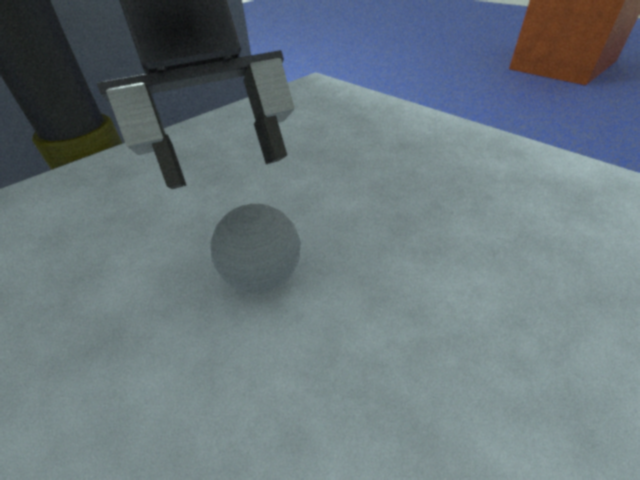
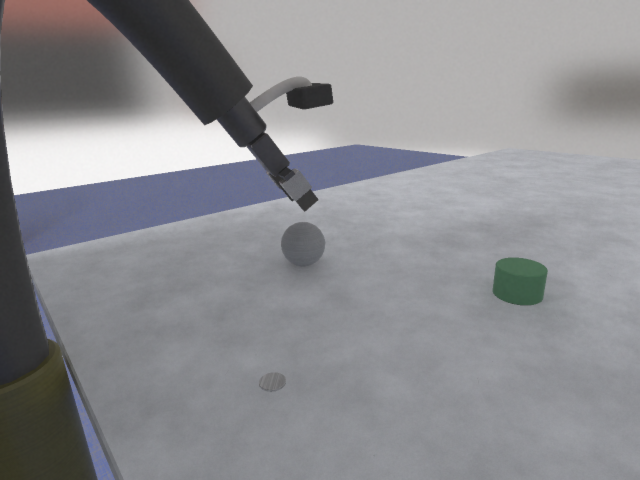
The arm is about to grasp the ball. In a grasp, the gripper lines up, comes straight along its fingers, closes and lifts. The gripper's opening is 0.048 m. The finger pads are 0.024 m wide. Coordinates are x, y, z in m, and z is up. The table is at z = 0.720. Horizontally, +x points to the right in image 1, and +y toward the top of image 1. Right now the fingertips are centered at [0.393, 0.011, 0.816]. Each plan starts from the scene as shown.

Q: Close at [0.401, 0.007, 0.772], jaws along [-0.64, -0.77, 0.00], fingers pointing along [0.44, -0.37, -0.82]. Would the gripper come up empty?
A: Yes

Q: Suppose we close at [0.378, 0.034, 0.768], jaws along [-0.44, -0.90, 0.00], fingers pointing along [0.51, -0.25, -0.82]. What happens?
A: It slips out as the fingers close.

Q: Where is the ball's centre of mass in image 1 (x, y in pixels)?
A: [256, 248]
